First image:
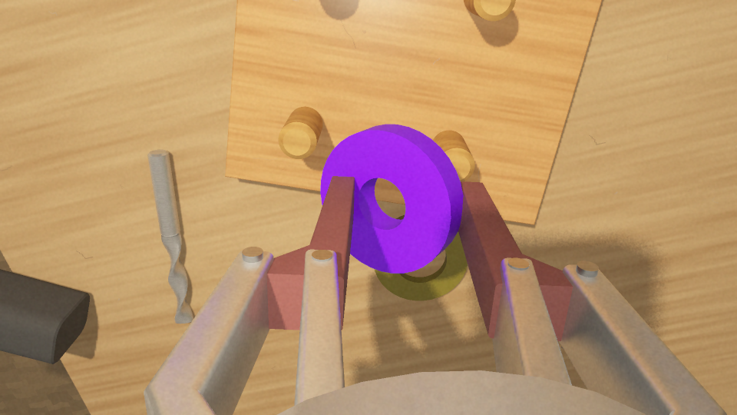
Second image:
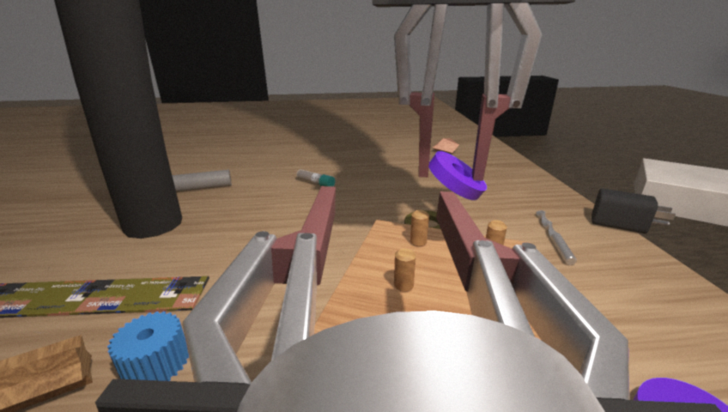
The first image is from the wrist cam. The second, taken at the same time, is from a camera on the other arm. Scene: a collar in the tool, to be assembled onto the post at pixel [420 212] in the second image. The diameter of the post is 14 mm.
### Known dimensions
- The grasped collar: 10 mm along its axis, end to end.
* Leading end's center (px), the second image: [453, 180]
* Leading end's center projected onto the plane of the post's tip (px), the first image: [394, 164]
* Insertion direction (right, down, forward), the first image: [0.01, -0.38, 0.92]
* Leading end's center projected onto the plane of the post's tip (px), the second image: [449, 215]
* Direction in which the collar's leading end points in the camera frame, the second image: [-0.49, 0.73, 0.48]
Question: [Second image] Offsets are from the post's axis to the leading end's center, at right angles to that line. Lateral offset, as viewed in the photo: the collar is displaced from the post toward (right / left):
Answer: Right
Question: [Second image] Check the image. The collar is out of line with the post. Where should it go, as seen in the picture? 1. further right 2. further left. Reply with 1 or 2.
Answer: 2
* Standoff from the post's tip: 30.1 mm
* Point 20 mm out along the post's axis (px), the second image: [422, 190]
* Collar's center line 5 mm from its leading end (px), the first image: [389, 199]
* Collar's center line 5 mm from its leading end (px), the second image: [457, 175]
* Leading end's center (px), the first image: [396, 194]
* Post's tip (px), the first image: [456, 168]
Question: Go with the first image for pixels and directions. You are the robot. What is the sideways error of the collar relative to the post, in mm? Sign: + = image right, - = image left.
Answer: -21.8 mm
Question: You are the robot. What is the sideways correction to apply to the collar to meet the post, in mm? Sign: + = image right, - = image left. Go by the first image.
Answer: +21.8 mm
